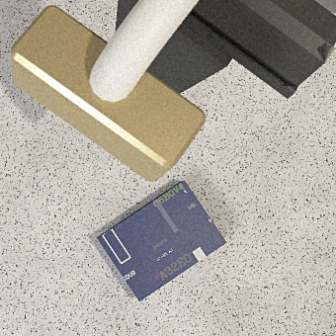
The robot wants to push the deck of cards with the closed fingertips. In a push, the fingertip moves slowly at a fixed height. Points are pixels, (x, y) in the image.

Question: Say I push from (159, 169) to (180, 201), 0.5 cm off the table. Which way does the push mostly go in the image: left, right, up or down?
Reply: down

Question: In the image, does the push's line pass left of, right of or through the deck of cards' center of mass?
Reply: Right of it

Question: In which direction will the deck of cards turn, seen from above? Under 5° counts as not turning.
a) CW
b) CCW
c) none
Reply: a
